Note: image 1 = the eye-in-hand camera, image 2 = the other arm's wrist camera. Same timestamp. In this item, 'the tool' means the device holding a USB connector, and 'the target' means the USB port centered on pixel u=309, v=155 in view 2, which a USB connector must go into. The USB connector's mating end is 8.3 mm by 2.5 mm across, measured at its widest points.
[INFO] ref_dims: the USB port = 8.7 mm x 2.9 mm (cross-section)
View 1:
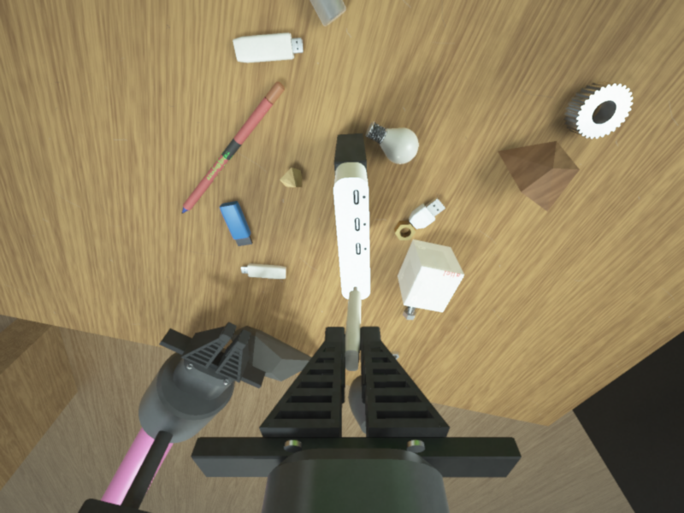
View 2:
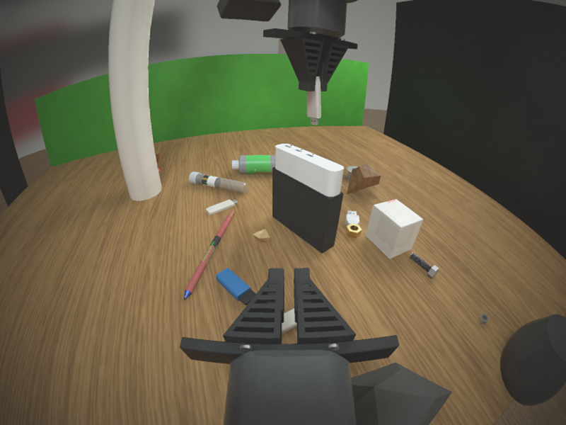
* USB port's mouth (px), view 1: [358, 248]
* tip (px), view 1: [355, 292]
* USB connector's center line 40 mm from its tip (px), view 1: [352, 352]
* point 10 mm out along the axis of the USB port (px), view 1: [358, 258]
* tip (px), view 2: [314, 124]
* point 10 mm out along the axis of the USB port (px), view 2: [310, 145]
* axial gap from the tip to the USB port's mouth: 33.0 mm
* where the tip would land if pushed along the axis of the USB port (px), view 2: [311, 157]
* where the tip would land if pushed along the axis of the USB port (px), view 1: [354, 256]

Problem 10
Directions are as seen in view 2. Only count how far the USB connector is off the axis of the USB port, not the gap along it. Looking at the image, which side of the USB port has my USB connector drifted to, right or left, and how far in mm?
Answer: Right, 2.2 mm

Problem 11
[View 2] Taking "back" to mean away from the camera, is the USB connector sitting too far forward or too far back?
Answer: too far forward

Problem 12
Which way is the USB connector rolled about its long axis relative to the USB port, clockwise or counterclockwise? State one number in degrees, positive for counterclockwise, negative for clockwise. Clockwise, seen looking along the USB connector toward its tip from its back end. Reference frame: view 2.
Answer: -2.0

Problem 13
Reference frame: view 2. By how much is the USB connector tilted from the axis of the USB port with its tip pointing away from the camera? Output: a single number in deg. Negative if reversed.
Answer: -0.6

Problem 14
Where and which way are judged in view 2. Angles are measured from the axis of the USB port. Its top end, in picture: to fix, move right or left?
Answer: right

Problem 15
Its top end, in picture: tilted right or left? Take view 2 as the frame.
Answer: left

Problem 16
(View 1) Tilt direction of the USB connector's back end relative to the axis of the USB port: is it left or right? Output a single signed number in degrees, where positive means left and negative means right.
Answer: 2.8
